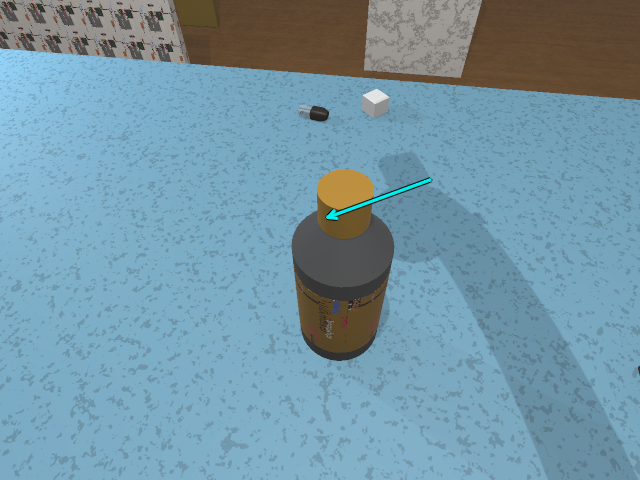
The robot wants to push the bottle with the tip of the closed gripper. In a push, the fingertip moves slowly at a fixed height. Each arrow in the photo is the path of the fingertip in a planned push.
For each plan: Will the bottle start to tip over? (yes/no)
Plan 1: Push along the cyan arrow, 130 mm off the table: yes
